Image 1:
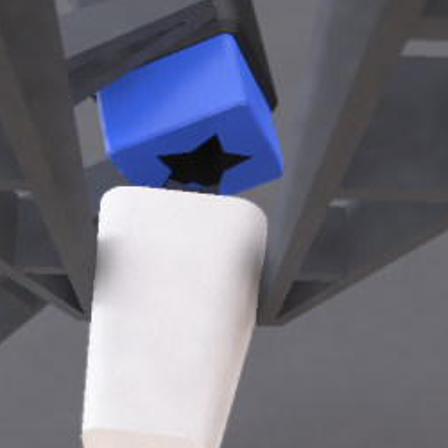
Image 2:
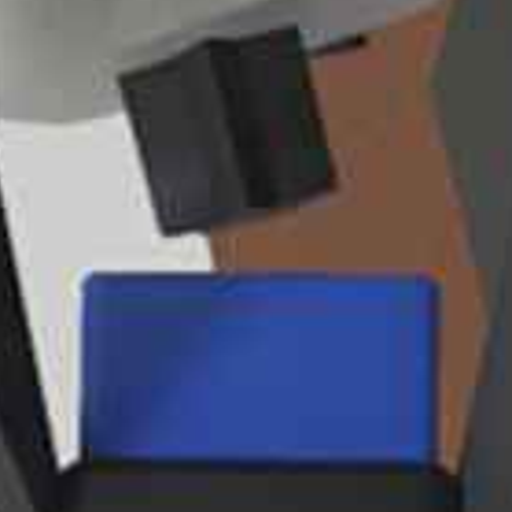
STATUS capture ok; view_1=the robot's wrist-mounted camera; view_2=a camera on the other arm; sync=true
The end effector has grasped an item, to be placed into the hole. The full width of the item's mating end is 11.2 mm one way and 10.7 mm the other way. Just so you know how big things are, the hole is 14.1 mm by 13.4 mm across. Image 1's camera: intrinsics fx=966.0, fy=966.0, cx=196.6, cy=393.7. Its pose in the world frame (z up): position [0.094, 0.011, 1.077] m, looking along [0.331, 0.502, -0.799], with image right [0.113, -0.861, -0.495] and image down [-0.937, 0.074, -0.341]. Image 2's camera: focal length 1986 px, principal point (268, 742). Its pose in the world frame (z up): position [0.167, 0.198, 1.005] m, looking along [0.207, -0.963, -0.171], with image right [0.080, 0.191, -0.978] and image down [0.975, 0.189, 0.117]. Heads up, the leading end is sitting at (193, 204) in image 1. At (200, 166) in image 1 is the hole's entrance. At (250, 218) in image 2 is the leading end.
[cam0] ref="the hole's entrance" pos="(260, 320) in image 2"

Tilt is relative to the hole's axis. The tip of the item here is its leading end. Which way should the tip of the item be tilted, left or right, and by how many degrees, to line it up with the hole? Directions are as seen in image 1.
Left, 17 degrees

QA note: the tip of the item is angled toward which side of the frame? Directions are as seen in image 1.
Right

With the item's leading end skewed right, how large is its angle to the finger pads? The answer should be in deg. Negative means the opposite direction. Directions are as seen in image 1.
7

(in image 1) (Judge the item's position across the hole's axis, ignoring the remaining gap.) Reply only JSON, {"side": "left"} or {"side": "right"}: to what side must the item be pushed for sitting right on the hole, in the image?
{"side": "right"}

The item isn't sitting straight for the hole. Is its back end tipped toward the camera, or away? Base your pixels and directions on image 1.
Toward

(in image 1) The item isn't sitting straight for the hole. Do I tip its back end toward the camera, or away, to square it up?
Away

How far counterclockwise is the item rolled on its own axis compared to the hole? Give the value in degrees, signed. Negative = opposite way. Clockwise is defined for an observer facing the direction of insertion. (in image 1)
-21

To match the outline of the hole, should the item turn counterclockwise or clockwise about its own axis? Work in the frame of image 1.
counterclockwise
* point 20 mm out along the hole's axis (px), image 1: (229, 295)
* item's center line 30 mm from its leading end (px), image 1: (159, 394)
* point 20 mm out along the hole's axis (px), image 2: (264, 4)
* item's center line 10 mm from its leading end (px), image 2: (207, 51)
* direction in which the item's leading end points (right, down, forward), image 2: [0.26, 0.95, 0.17]
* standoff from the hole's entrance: 6 mm
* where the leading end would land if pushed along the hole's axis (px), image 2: (249, 311)
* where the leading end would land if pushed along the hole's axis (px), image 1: (186, 168)

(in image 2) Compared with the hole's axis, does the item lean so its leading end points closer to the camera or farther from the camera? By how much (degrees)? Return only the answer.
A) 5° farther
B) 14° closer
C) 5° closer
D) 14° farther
D

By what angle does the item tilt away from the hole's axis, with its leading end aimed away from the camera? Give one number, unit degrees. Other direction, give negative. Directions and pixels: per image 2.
14

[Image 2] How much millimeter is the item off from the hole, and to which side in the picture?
1 mm to the left

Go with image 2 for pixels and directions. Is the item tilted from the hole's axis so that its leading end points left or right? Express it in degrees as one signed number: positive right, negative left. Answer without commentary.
16

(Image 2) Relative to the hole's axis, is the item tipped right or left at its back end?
left
